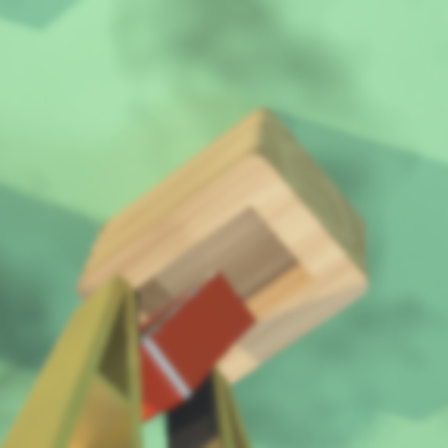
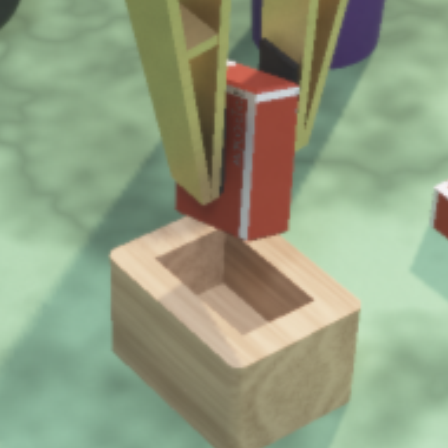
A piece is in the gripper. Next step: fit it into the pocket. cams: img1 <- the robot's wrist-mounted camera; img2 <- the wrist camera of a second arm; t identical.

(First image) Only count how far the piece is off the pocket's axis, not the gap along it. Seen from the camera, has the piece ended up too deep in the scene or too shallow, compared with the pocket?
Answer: Too deep
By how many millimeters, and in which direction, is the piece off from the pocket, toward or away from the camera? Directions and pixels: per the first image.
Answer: 1 mm away from the camera
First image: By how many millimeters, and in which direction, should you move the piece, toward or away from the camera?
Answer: 1 mm toward the camera
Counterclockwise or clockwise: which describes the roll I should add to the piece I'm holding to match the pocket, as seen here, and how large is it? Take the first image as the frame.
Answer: Clockwise, 2°.
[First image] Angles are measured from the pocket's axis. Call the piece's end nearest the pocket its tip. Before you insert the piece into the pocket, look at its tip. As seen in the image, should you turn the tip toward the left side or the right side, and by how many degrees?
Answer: The left side, 19 degrees
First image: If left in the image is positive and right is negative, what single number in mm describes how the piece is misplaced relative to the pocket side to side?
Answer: +2 mm
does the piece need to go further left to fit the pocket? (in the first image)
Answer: no
